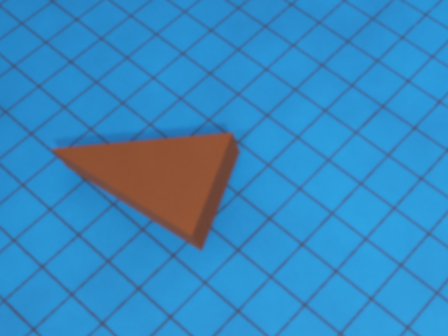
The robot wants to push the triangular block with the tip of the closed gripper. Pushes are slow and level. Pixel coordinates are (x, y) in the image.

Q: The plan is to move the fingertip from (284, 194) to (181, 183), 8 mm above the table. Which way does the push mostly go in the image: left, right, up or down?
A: left

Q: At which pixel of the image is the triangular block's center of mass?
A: (163, 180)

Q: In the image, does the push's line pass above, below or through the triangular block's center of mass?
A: Through it

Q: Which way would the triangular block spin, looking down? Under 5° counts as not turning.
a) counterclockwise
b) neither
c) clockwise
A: b
